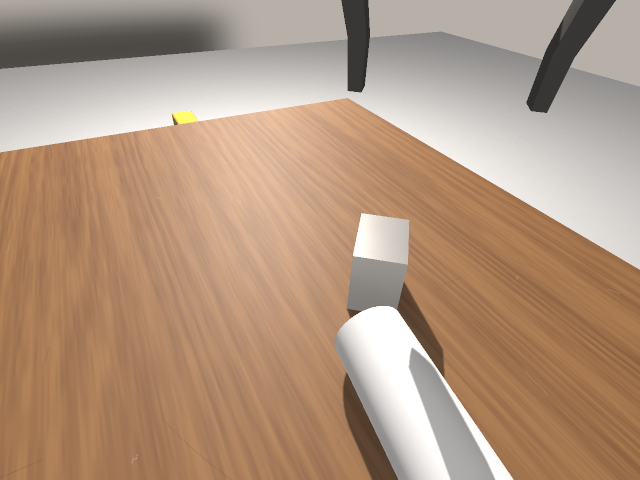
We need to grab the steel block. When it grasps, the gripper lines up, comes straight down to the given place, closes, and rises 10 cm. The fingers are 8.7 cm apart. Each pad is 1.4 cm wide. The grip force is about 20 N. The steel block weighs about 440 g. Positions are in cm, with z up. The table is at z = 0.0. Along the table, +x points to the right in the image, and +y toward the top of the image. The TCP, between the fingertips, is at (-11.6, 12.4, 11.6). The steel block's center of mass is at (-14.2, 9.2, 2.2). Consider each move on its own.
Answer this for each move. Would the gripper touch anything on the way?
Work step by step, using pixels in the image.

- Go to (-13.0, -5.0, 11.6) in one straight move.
Path of the gripper's tip: (442, 97) to (607, 414)
Height above the table: 11.6 cm to 11.6 cm
Nothing is in the way.
Answer: No.

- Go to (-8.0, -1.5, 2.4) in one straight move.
Path of the gripper's tip: (442, 97) to (559, 439)
Height above the table: 11.6 cm to 2.4 cm
After 14.4 cm, a finger hits the rod at (417, 361).
Answer: Yes.

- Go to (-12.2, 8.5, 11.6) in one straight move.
Path of the gripper's tip: (442, 97) to (451, 125)
Height above the table: 11.6 cm to 11.6 cm
Nothing is in the way.
Answer: No.
